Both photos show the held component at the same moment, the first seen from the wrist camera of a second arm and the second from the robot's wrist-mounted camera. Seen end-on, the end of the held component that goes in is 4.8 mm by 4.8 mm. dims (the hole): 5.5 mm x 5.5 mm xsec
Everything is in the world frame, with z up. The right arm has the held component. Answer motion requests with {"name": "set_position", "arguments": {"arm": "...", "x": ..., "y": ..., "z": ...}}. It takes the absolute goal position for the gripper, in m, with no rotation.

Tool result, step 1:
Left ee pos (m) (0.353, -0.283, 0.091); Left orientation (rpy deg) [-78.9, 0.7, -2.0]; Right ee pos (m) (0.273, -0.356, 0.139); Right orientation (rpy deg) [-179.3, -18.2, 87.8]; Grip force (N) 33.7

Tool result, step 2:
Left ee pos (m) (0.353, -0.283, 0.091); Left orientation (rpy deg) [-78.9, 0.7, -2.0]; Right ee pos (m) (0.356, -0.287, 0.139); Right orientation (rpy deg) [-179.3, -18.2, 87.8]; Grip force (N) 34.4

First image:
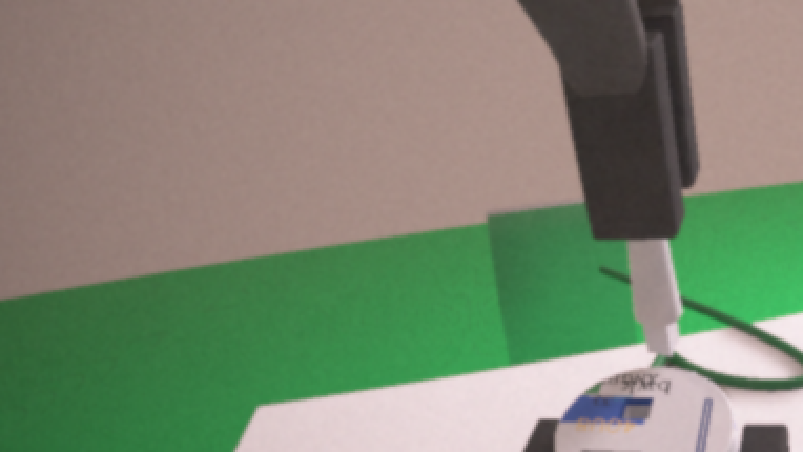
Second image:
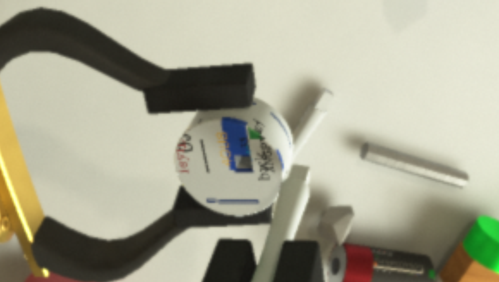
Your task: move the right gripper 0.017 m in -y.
{"name": "set_position", "arguments": {"arm": "right", "x": 0.356, "y": -0.304, "z": 0.139}}
